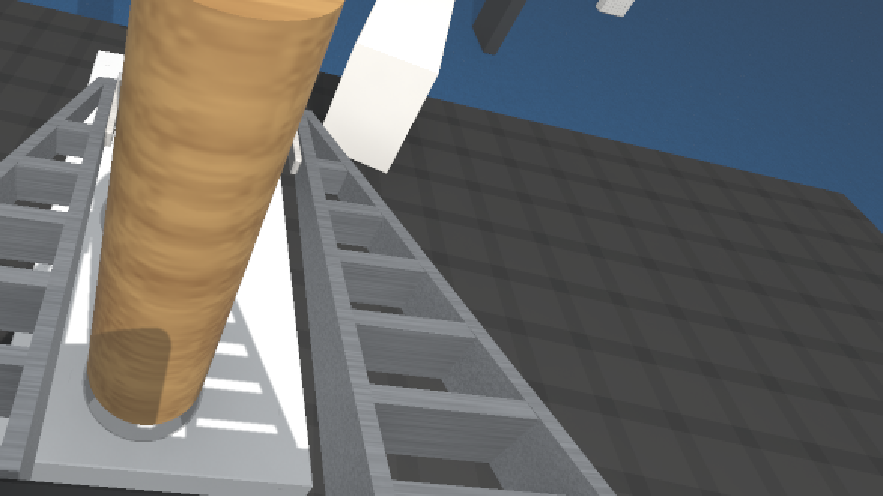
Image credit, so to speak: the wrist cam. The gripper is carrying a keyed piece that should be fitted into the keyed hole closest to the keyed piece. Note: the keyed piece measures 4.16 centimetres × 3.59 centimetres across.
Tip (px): (147, 364)
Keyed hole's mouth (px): (144, 378)
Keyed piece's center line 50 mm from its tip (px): (171, 264)
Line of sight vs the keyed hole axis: 27.7°
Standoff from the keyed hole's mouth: 8 mm
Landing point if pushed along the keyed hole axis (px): (144, 377)
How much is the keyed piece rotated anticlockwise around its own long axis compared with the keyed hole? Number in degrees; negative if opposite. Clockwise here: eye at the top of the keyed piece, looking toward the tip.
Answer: 0.0
